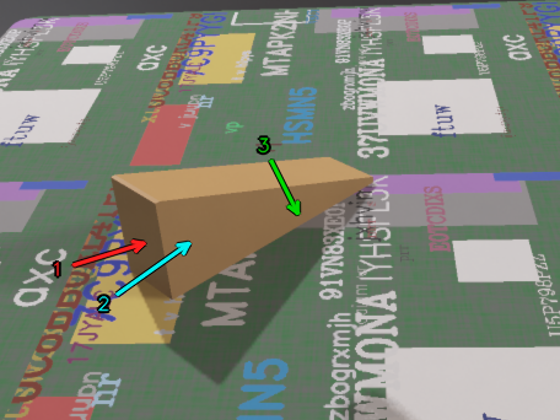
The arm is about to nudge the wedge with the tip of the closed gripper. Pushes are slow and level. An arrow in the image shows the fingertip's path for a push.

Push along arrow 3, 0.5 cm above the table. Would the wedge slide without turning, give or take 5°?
No
